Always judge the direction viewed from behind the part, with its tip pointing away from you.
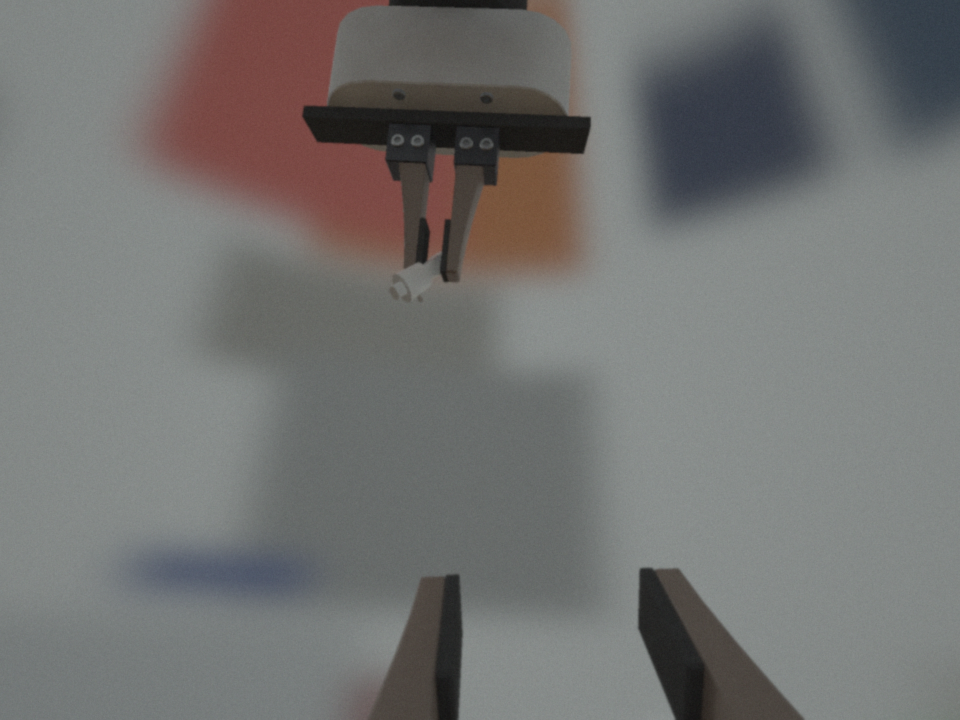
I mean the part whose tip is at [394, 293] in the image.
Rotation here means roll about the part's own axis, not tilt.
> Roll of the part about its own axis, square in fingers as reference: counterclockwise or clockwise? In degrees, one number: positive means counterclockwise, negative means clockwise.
-31
